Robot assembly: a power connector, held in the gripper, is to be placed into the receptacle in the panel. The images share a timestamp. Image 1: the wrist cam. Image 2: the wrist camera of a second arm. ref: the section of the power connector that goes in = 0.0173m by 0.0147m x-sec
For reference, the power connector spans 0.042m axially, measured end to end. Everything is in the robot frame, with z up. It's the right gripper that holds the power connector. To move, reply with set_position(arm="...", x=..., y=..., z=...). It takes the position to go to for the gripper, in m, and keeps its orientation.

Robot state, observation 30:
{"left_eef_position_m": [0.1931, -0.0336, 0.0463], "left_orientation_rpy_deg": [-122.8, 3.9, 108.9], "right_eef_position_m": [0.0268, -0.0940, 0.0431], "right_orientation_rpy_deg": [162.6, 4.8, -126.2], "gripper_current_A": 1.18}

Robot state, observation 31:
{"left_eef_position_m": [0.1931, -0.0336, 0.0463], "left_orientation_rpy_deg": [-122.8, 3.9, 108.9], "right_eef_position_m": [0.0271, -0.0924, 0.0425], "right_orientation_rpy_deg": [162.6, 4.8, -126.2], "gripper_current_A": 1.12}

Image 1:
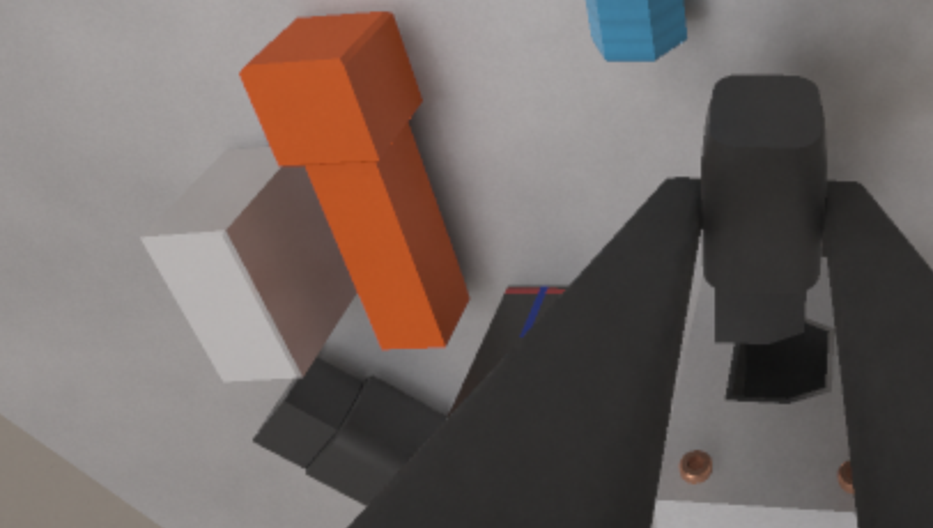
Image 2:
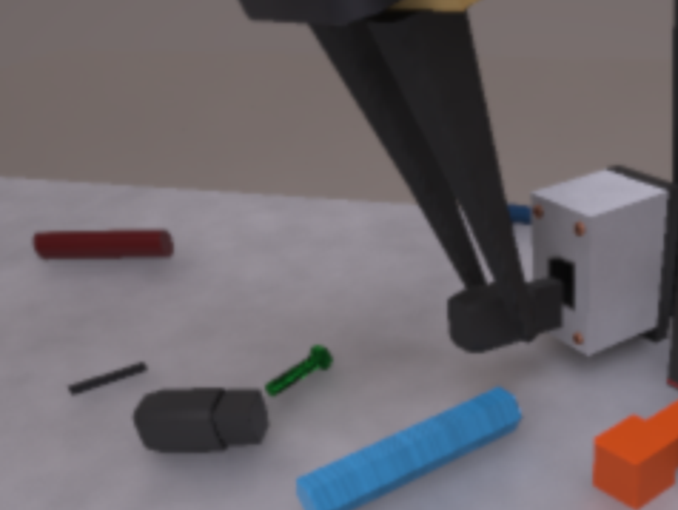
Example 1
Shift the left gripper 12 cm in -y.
set_position(arm="left", x=0.1931, y=-0.1536, z=0.0463)
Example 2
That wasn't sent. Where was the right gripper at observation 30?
[0.0268, -0.0940, 0.0431]
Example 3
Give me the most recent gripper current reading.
1.12 A
